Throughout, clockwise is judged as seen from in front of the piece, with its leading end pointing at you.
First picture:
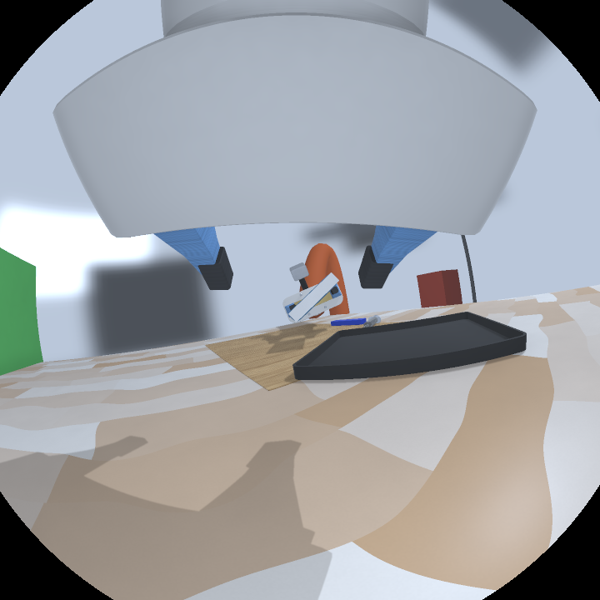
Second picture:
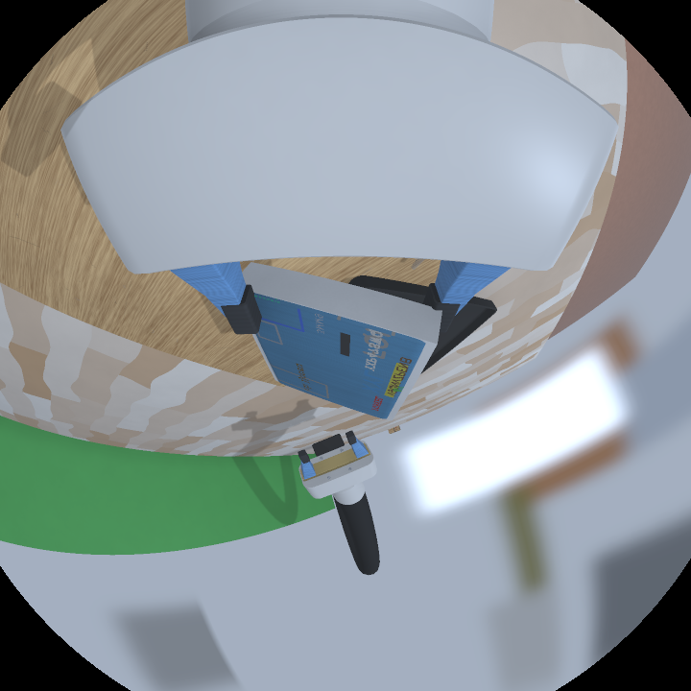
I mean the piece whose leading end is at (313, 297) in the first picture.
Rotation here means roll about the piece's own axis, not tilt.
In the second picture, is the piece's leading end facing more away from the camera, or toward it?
Away
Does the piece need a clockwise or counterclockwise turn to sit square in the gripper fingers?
Clockwise
